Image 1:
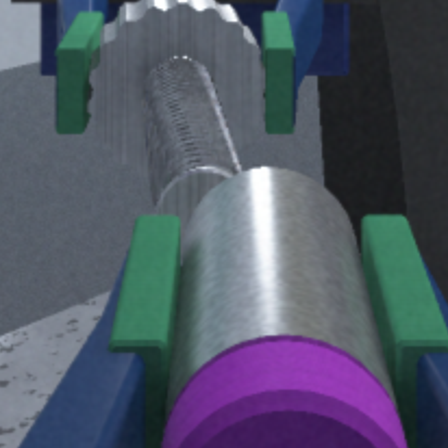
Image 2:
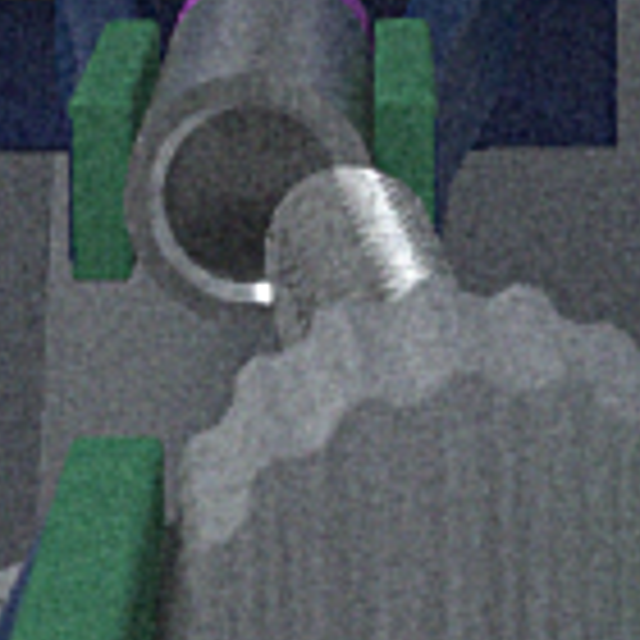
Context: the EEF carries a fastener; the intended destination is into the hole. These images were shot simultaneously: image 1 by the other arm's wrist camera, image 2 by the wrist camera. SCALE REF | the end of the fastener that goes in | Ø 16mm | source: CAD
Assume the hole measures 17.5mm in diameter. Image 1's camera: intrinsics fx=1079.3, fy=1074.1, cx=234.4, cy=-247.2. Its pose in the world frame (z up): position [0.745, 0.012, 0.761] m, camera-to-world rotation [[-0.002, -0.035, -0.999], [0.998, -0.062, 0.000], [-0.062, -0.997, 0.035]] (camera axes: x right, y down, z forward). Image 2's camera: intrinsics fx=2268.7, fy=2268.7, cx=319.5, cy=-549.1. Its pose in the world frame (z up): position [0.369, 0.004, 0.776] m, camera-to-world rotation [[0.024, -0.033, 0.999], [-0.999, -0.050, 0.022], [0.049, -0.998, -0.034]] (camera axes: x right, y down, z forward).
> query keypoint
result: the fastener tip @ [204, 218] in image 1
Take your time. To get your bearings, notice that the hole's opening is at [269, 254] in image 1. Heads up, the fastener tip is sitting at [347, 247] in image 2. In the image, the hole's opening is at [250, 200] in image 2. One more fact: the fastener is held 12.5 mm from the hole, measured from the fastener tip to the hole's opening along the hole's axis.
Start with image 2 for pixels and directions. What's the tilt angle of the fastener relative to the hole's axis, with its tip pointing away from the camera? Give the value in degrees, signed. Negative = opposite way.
1
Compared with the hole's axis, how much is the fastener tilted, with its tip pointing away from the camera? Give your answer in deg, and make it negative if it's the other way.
1
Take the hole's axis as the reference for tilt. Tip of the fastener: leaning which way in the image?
Left
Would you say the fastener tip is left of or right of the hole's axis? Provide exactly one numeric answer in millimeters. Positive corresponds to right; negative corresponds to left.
9.6
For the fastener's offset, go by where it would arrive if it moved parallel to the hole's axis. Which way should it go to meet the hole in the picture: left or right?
Left
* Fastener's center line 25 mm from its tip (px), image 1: [192, 158]
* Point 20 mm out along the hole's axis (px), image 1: [265, 196]
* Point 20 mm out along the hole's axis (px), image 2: [238, 273]
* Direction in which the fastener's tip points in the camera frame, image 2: [-0.09, 0.01, 1.00]
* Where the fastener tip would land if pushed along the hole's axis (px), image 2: [349, 202]
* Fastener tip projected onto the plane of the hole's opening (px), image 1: [201, 256]
